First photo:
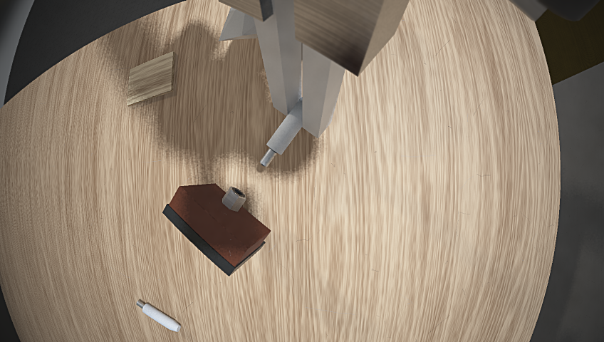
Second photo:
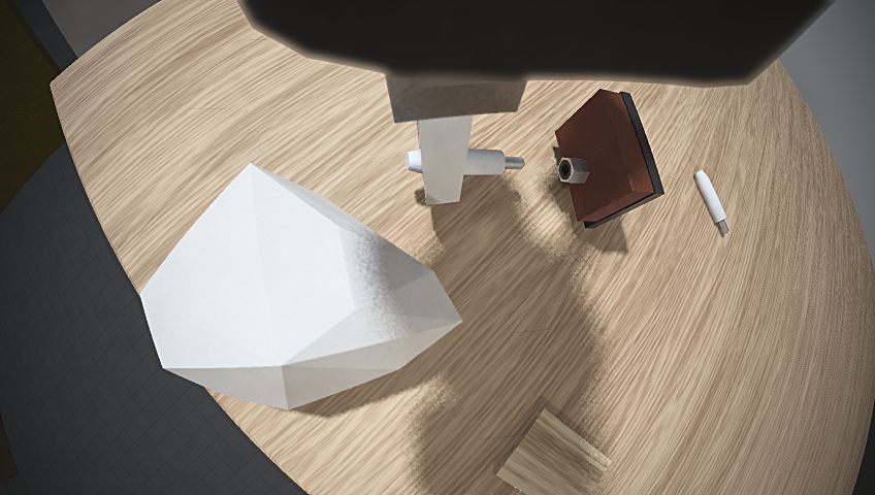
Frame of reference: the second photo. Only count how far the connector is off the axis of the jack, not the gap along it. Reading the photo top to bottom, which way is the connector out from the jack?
Toward the top
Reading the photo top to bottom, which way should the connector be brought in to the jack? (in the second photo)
Toward the bottom
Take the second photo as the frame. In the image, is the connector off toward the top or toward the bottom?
Top
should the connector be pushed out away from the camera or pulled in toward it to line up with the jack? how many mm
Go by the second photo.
pulled in toward the camera, 1.3 mm
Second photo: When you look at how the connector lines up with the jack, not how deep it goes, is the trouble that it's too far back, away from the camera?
Yes
